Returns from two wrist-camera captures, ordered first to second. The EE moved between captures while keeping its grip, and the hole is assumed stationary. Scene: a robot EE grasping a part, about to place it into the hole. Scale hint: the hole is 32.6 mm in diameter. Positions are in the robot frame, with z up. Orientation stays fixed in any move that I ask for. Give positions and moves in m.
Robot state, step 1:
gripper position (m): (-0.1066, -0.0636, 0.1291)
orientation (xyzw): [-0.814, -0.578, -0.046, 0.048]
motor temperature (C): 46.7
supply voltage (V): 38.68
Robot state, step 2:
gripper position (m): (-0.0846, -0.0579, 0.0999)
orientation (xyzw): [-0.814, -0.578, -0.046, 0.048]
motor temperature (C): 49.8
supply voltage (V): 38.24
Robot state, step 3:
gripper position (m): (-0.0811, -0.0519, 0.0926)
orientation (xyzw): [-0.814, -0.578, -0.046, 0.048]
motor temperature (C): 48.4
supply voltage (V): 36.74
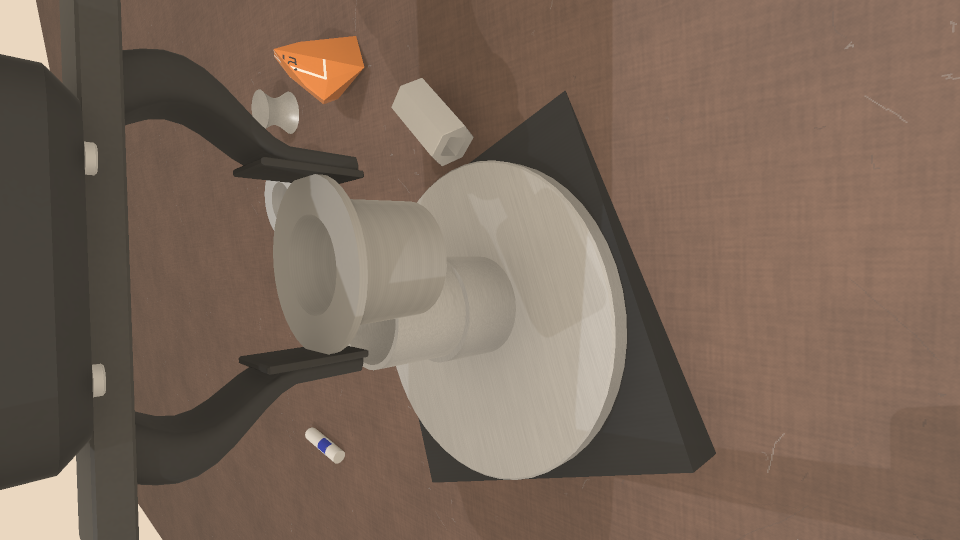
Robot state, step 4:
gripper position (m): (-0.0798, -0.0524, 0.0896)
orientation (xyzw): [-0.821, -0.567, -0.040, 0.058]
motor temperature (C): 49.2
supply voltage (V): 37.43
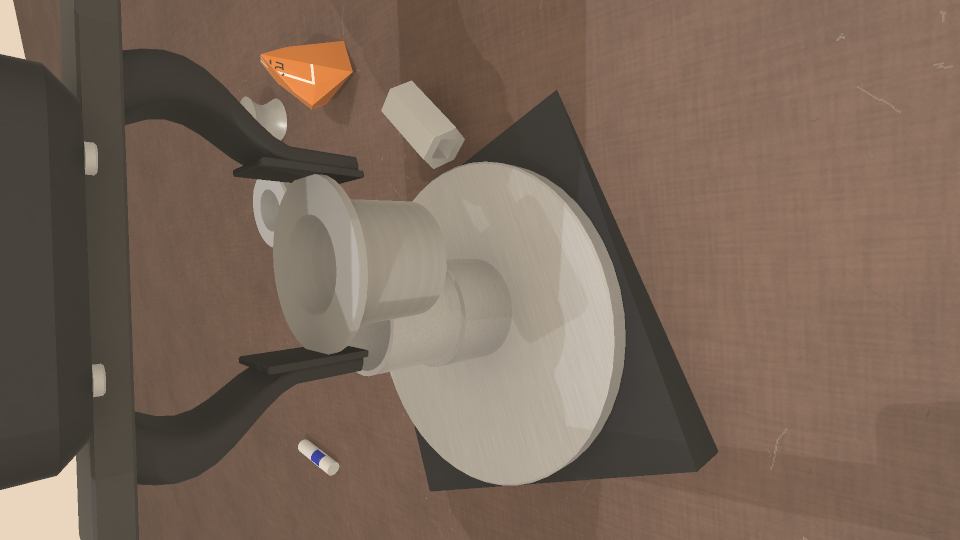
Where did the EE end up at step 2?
(-0.0846, -0.0579, 0.0999)

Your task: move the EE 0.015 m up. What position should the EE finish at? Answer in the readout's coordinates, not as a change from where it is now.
(-0.0798, -0.0524, 0.1046)
